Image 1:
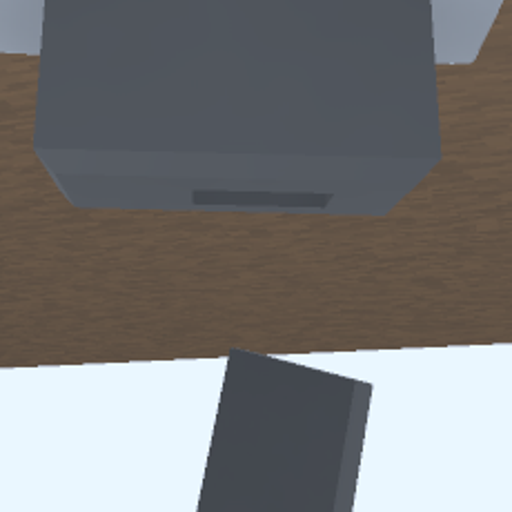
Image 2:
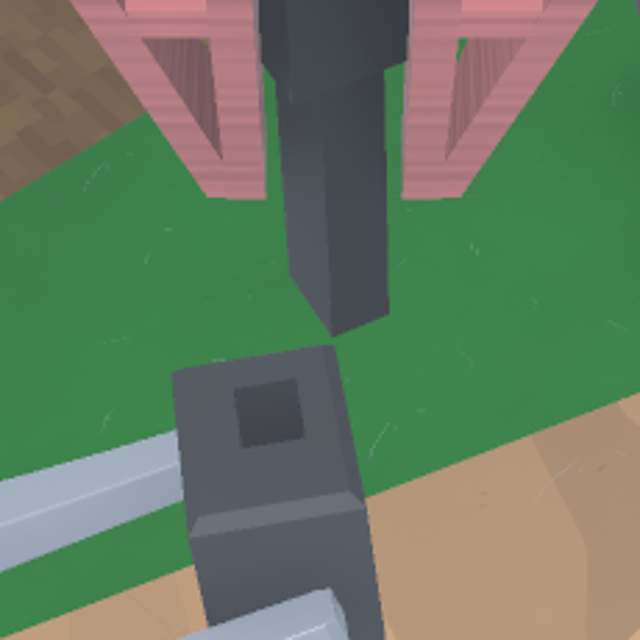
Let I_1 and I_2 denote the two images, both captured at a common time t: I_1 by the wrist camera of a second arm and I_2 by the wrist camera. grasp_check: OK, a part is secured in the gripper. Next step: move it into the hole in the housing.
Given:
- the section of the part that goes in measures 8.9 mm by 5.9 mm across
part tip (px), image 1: (302, 365)
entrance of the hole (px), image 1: (261, 199)
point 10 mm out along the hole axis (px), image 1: (261, 361)
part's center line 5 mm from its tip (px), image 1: (288, 443)
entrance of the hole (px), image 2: (269, 413)
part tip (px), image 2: (338, 294)
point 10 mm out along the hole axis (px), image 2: (254, 329)
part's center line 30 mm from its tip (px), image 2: (327, 48)
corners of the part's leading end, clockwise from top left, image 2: (289, 274), (344, 252), (389, 314), (332, 337)
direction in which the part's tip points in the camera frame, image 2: [0.03, 0.57, 0.82]
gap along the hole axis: 10 mm
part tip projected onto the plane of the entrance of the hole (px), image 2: (350, 377)
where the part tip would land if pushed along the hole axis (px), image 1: (299, 217)
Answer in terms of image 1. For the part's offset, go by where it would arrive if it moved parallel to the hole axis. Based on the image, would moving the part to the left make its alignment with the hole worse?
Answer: No
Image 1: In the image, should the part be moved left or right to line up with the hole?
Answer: Left
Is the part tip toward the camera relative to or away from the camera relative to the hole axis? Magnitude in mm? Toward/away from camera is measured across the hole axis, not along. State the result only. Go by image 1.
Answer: away, 9 mm
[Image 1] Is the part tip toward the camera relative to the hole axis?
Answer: no
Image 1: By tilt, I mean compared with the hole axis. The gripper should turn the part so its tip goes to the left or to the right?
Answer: So the tip goes to the left.
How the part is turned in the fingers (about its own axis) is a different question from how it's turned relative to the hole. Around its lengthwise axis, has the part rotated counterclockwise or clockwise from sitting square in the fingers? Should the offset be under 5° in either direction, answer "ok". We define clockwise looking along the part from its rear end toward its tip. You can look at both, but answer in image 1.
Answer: counterclockwise
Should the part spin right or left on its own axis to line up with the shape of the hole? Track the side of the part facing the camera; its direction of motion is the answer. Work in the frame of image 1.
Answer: right
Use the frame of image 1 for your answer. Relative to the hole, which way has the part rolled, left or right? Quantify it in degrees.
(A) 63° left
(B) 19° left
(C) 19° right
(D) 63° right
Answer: B
